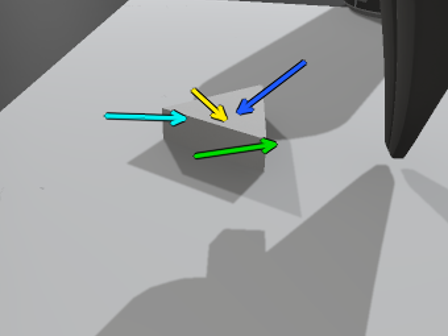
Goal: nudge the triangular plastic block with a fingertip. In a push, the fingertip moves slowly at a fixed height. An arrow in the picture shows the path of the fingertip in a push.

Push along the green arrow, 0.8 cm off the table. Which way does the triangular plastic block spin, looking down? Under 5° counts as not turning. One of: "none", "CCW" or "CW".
CCW
